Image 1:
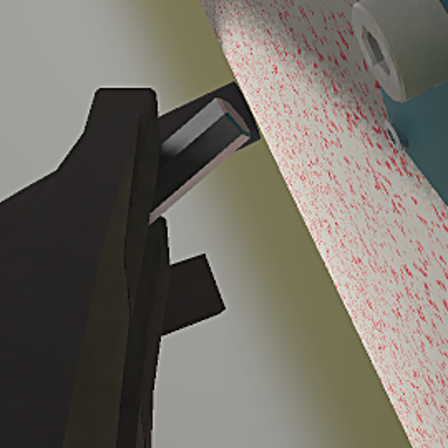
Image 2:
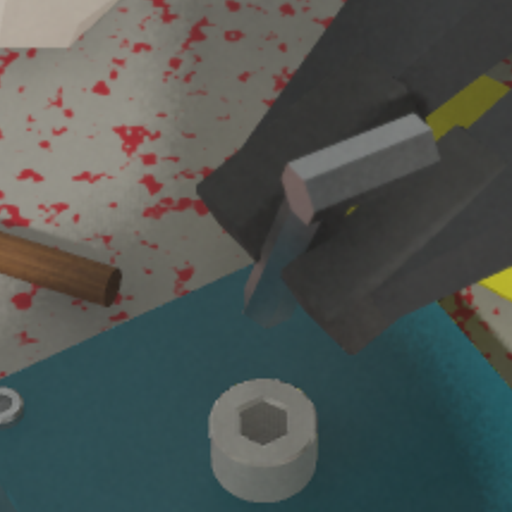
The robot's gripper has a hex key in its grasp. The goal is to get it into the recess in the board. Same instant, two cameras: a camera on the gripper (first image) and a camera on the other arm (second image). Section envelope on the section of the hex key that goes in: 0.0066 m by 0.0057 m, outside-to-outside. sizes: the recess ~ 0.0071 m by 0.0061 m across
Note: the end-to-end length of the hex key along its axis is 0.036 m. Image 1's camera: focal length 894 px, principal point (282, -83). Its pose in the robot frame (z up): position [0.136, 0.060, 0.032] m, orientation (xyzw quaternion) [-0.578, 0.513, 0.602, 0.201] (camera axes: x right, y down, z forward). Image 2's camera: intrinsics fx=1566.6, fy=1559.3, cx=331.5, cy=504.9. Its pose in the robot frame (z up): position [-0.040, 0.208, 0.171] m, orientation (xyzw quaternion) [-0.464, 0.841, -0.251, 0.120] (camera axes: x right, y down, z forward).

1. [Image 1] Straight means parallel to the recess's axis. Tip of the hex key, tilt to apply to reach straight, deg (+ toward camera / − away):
-13°
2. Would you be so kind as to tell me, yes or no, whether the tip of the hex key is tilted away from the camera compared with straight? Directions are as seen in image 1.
No
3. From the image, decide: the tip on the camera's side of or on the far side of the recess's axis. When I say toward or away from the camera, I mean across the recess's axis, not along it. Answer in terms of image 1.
Camera's side
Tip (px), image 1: (235, 115)
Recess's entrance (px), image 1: (375, 54)
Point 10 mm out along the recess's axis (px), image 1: (306, 86)
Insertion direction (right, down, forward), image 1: [0.90, -0.39, 0.20]
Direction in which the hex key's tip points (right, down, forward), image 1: [0.76, -0.65, 0.01]
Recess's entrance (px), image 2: (263, 420)
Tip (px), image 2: (266, 304)
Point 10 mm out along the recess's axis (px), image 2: (263, 374)
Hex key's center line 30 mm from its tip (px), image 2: (319, 196)
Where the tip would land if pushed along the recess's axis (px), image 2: (267, 402)
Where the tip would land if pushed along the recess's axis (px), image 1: (378, 48)
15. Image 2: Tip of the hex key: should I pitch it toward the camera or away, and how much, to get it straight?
Toward, 18°
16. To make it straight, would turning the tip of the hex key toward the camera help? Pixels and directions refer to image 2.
Yes
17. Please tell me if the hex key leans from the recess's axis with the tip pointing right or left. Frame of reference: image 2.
Left
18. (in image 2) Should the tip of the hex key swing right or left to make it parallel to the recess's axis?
Right
